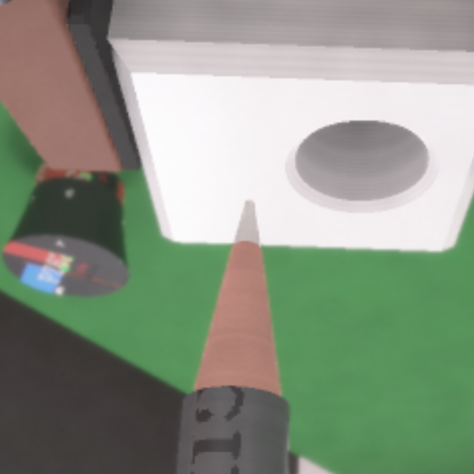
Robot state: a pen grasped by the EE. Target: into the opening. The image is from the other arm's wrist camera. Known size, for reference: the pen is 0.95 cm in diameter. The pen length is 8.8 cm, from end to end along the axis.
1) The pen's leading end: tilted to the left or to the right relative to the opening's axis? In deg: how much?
0°
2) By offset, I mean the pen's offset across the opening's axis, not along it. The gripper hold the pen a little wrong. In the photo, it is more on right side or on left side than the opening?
Left side
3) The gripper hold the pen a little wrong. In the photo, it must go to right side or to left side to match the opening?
Right side
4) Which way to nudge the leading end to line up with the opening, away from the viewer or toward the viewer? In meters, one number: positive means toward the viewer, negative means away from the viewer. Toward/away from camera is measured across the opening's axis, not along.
-0.0052
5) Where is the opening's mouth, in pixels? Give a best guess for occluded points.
(361, 170)
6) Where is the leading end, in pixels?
(249, 202)
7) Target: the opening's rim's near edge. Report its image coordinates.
(367, 126)
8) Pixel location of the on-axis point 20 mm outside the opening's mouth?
(360, 337)
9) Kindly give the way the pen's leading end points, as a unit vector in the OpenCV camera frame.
[0.03, -0.92, 0.39]
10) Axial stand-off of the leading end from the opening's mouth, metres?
0.0081 m
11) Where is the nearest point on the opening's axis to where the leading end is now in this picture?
(361, 234)
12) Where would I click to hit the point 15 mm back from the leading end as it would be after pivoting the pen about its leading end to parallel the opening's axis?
(239, 339)
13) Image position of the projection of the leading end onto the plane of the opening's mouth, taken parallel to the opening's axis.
(254, 136)
